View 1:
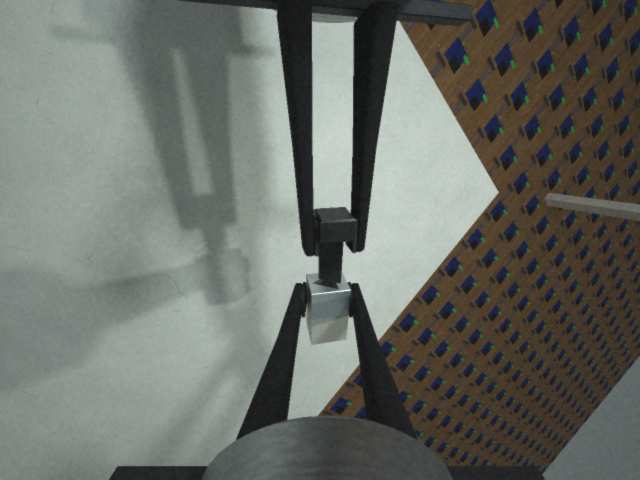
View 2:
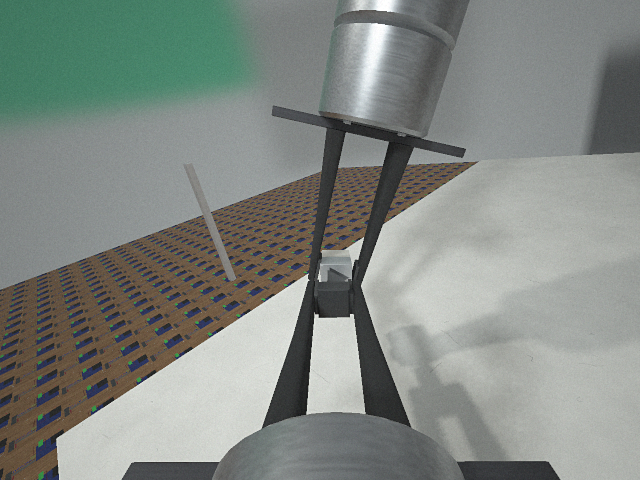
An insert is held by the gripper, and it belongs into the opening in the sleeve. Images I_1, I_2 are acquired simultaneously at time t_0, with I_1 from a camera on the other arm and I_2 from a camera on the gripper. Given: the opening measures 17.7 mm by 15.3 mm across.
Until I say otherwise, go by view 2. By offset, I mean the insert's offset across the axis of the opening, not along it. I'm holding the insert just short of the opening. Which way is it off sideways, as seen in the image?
Left.
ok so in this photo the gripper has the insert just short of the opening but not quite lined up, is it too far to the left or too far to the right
too far to the left
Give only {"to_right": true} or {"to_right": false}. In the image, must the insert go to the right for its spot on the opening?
{"to_right": true}
